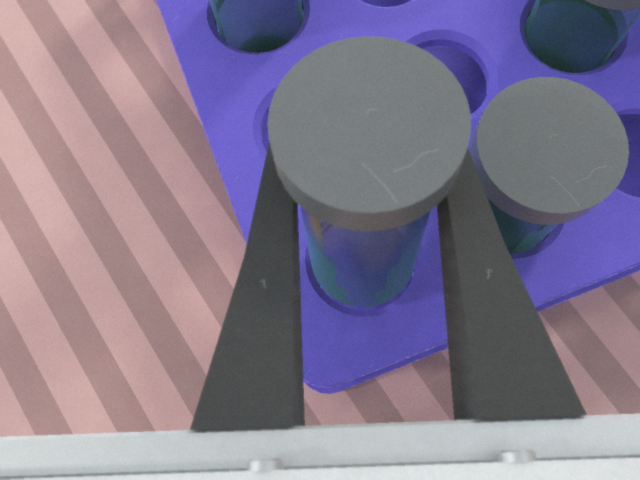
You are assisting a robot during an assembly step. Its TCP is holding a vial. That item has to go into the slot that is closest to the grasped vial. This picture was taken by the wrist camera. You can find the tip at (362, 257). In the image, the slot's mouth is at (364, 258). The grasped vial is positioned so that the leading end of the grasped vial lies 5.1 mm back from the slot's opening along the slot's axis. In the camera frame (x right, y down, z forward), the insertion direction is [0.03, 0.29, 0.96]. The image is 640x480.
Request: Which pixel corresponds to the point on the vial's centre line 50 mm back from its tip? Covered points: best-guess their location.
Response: (366, 169)

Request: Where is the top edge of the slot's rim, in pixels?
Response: (363, 209)

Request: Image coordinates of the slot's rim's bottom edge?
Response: (365, 309)

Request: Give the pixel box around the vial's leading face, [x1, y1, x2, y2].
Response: [316, 214, 409, 302]

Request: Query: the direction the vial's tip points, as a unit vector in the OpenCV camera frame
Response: [0.05, 0.35, 0.93]

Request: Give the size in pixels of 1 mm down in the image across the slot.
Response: 3.6

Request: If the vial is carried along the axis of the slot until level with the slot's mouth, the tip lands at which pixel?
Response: (362, 262)

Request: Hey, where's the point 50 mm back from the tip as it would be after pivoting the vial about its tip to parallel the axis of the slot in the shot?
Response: (372, 186)

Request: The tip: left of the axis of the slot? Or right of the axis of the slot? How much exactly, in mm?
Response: left, 0.6 mm

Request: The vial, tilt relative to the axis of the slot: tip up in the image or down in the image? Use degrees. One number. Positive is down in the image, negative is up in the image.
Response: 4

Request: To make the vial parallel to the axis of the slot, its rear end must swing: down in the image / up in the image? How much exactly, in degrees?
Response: down, 4°

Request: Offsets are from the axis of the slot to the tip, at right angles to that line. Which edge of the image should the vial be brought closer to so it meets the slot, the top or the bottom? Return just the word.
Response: top

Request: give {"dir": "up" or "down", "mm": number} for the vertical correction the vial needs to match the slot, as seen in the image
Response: {"dir": "up", "mm": 1.2}

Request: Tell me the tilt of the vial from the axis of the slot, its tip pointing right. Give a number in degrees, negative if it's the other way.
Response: 1
